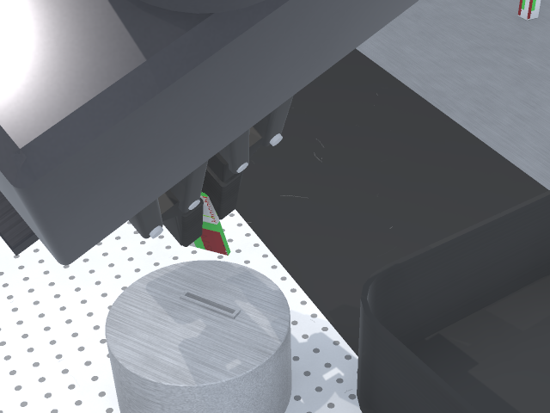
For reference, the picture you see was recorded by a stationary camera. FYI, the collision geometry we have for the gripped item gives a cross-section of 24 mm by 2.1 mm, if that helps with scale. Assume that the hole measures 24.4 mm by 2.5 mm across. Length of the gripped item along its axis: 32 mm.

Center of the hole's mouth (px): [209, 302]
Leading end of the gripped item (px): [204, 247]
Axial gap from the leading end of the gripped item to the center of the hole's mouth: 29.3 mm
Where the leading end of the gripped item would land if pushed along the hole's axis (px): [209, 303]
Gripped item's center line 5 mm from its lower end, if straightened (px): [203, 237]

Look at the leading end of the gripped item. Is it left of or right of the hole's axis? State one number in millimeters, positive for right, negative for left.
-0.1

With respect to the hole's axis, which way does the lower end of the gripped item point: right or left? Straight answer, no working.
Right

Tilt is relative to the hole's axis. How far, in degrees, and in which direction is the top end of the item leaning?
11° to the left

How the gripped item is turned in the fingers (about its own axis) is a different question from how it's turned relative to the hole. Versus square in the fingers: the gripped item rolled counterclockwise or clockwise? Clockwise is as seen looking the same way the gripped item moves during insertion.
Counterclockwise

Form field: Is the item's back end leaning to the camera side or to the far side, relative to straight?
The back end leans 7° to the camera side.

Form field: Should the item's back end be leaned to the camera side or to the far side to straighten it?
The back end should be leaned 7° to the far side.
